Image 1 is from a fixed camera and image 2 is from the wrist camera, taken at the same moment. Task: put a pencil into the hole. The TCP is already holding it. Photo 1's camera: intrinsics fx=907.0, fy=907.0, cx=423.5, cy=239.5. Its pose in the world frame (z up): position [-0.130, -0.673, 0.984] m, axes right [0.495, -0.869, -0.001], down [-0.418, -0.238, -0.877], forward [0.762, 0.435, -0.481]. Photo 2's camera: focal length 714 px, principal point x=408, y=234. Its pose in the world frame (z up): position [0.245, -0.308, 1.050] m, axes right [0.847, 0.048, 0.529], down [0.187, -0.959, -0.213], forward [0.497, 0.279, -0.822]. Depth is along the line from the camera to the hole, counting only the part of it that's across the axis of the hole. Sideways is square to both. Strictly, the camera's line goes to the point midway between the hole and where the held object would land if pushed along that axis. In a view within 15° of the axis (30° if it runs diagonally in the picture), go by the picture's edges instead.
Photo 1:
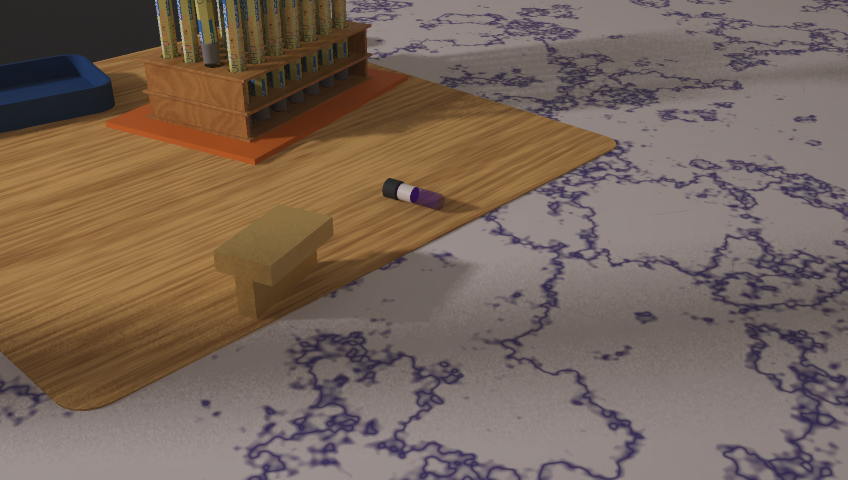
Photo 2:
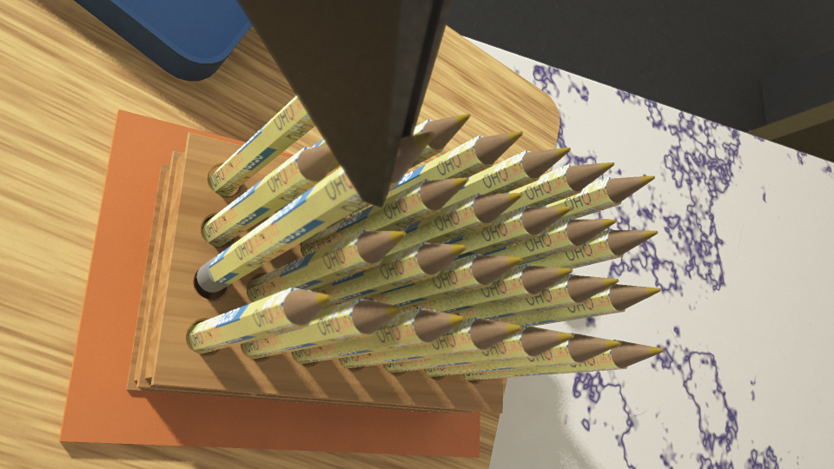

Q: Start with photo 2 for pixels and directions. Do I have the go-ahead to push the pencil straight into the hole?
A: Not yet. Move the pencil 1.7 mm toward the bottom of the picture. Then guide it straight in.
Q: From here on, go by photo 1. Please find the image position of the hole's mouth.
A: x=214, y=64
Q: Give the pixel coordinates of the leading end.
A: x=212, y=62
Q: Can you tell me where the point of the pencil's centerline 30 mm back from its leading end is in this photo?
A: x=205, y=18
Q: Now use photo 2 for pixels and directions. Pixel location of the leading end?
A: x=211, y=278
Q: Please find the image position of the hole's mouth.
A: x=212, y=282
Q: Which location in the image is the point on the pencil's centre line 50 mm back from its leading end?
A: x=262, y=244
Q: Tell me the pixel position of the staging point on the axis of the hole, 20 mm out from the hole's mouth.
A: x=229, y=273
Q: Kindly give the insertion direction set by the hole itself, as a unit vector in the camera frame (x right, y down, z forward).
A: [-0.53, 0.21, 0.82]
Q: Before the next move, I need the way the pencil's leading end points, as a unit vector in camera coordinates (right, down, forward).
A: [-0.54, 0.25, 0.81]
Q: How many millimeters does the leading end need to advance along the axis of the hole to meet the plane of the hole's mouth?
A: 1.3 mm
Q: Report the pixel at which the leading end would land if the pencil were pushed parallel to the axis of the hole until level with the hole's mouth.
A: x=210, y=278
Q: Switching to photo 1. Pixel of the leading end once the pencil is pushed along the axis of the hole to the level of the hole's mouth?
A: x=212, y=64
